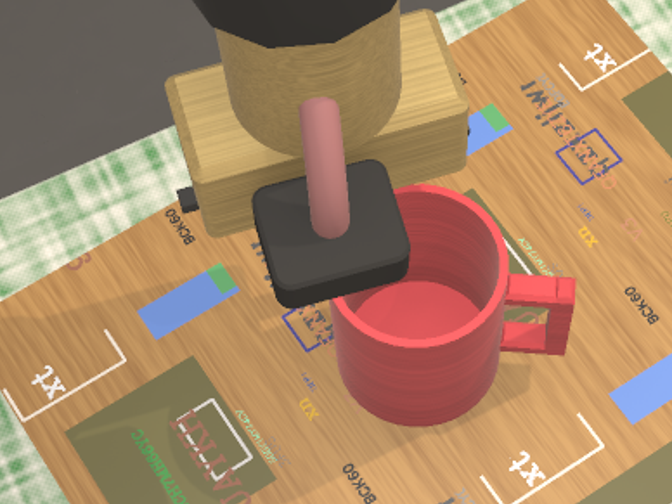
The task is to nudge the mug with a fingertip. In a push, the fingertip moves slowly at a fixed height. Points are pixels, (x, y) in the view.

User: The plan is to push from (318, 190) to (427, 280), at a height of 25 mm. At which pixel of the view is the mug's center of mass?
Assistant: (432, 317)

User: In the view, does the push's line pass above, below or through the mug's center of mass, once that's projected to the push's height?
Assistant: Above it

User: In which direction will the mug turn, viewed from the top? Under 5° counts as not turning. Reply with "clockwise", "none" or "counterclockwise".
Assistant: clockwise
